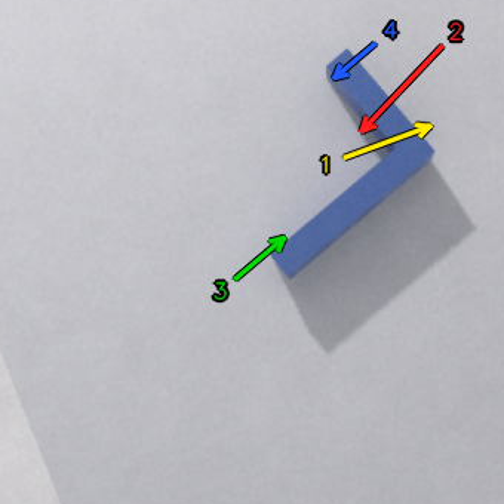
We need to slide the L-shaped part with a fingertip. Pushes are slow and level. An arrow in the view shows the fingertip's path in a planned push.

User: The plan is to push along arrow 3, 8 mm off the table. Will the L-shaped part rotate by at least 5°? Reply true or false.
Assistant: false
